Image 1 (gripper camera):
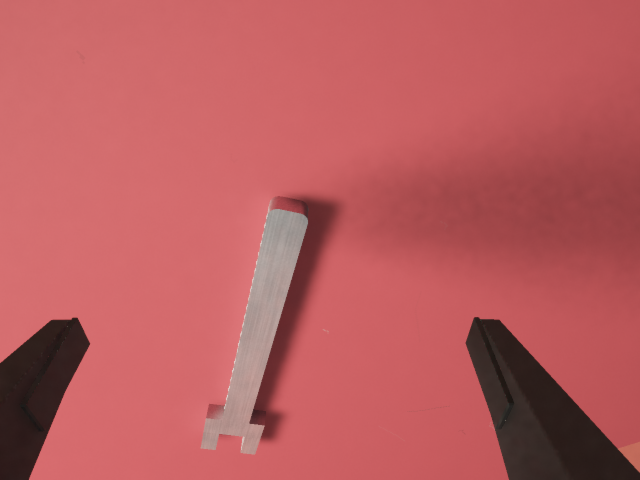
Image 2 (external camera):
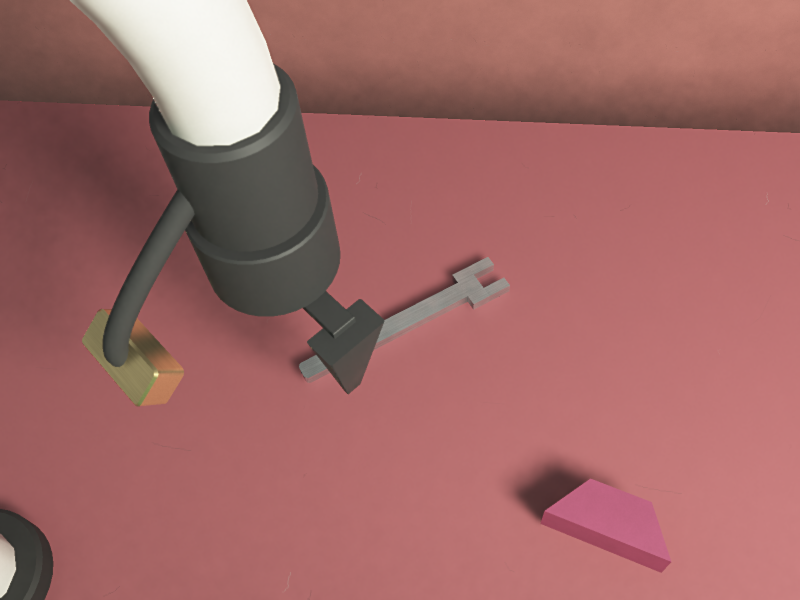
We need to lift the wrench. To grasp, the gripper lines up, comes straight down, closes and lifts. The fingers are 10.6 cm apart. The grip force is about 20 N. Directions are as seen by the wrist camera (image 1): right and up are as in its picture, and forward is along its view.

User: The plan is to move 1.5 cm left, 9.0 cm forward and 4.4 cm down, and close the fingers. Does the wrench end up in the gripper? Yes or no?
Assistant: No

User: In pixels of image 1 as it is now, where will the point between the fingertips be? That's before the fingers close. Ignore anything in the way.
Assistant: [266, 380]

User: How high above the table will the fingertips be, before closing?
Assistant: 1.2 cm

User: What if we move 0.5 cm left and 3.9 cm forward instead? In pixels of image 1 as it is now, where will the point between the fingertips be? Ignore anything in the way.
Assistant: [276, 307]

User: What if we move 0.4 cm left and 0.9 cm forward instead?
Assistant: [269, 323]
